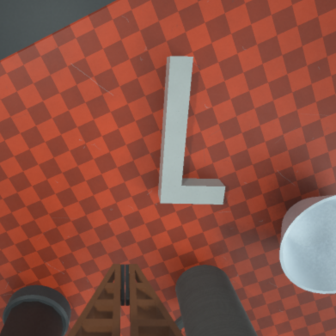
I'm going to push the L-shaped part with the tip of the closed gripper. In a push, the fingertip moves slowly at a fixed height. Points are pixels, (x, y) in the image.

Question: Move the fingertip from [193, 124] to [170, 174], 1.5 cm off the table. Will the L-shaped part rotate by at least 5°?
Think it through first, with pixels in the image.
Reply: In the image, it goes mostly down.
The center of mass is at [180, 147].
The push's line passes through the center of mass.
Pushing down, through the center of mass, slides it with almost no turn.
Answer: No.
